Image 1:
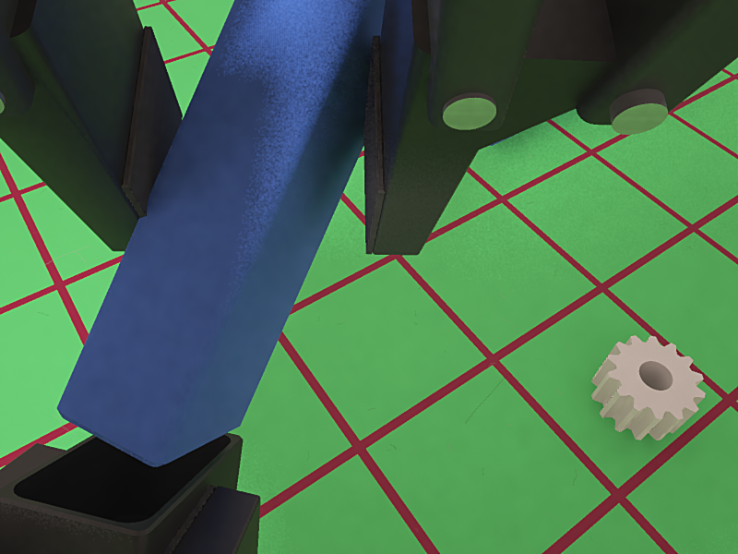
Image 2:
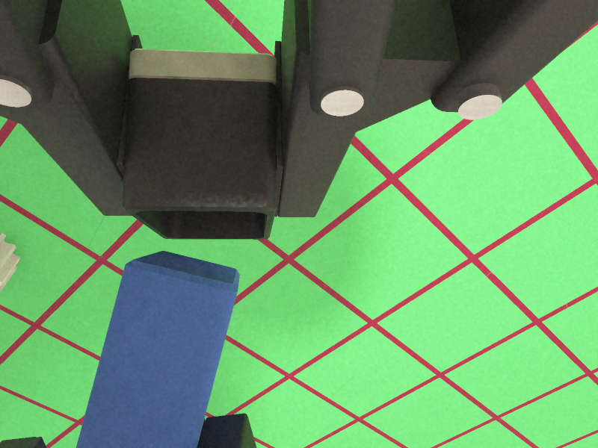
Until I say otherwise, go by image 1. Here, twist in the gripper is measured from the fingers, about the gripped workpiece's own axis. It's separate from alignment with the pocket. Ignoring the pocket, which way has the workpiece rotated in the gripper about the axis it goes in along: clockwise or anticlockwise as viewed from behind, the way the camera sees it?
clockwise
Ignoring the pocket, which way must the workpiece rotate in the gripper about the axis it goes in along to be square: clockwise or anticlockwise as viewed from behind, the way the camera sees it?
anticlockwise
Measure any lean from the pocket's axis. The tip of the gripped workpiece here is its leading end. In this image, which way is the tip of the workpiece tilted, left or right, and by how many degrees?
Left, 16 degrees
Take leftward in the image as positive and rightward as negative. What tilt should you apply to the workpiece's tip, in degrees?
-16°
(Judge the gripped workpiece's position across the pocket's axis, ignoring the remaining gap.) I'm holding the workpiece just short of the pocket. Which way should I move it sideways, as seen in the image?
Left.
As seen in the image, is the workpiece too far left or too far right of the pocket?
Too far right
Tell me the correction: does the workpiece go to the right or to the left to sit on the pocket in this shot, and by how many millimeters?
To the left, 2 millimeters
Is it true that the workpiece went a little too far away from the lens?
No
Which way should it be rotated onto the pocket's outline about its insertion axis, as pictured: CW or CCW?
CCW
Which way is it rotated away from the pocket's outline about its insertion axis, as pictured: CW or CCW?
CW
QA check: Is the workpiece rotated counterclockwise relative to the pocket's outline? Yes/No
No
